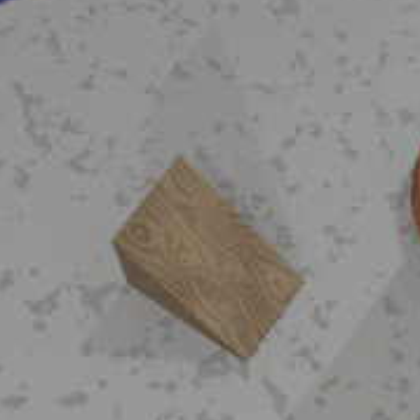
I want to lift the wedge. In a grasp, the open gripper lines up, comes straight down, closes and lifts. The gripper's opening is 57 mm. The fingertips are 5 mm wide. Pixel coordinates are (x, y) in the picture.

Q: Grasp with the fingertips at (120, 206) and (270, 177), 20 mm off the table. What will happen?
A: It slips out as the fingers close.
